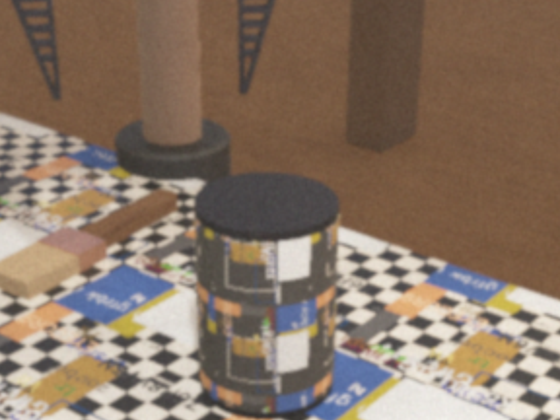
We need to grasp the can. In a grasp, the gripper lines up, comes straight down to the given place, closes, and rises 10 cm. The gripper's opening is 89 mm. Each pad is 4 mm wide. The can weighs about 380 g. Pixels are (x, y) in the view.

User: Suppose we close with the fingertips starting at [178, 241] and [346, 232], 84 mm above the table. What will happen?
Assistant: It's held firmly, and lifts cleanly.
